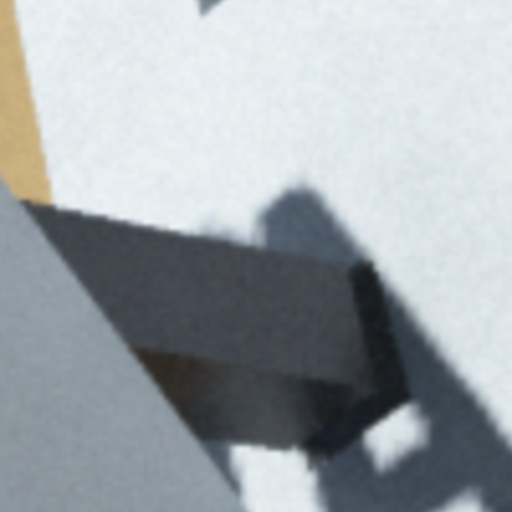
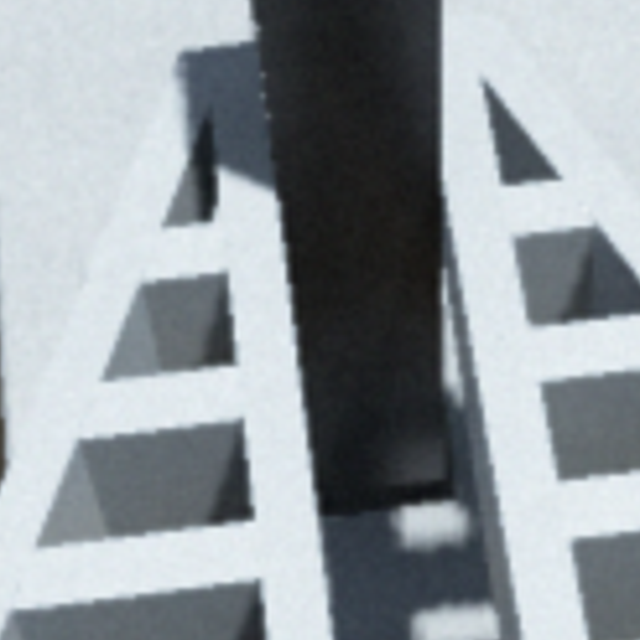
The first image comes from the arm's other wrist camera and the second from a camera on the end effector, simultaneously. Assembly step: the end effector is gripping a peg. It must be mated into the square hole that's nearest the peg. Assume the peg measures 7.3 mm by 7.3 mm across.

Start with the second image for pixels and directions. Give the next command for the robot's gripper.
It's lined up and straight, so slide it straight in.
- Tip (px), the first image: (319, 359)
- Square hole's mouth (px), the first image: (337, 365)
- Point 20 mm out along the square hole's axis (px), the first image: (23, 308)
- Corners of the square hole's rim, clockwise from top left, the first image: (272, 333), (370, 258), (407, 399), (304, 470)
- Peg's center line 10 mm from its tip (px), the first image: (167, 332)
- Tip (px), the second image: (370, 428)
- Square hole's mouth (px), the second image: (371, 439)
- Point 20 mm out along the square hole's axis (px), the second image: (359, 277)
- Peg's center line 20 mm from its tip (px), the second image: (359, 265)
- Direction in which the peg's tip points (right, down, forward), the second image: [0.03, 0.50, 0.86]
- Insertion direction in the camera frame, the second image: [0.03, 0.50, 0.86]
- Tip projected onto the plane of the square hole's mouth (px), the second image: (371, 437)
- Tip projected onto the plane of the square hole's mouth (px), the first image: (336, 363)
